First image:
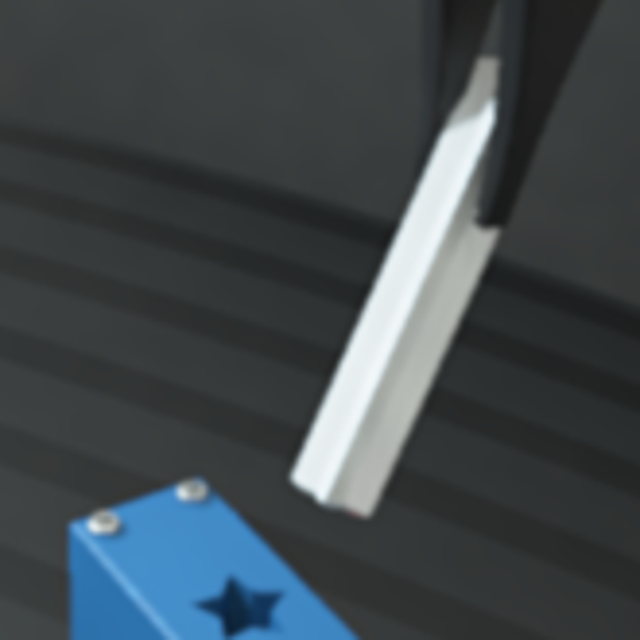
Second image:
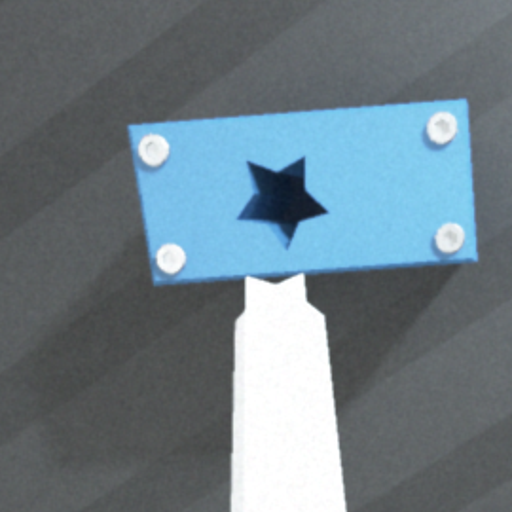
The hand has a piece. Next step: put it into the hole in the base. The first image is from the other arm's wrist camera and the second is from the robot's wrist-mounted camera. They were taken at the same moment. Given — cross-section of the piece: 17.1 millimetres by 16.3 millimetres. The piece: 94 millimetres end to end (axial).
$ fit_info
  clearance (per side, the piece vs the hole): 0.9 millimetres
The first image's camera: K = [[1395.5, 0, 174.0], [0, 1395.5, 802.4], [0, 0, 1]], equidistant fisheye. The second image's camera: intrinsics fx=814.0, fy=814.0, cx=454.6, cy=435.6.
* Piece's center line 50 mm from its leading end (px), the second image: [286, 486]
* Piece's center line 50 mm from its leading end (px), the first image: [432, 274]
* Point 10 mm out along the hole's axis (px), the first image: [247, 572]
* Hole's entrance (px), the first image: [243, 608]
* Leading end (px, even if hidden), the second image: [278, 304]
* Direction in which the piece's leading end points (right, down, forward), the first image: [-0.37, 0.83, 0.43]
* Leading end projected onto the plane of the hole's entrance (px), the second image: [297, 295]
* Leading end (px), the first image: [331, 500]
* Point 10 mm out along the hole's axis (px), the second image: [270, 199]
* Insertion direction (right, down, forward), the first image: [-0.04, 0.62, 0.78]
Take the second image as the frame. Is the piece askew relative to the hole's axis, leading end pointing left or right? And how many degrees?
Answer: Left, 10.6°
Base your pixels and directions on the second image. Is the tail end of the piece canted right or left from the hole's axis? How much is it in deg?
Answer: Right, 10.6°
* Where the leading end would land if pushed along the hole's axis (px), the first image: [320, 572]
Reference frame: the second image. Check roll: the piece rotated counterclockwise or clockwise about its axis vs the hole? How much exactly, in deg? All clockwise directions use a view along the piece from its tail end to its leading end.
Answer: Clockwise, 4.4°
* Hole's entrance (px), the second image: [280, 200]
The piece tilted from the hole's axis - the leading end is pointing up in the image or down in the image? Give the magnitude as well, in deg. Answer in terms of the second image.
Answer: Up, 28.0°
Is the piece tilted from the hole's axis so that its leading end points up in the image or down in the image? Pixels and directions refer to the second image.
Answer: Up
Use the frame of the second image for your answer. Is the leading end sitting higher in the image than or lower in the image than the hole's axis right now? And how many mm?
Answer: Lower, 20.3 mm
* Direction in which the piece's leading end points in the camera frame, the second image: [-0.18, -0.68, 0.71]
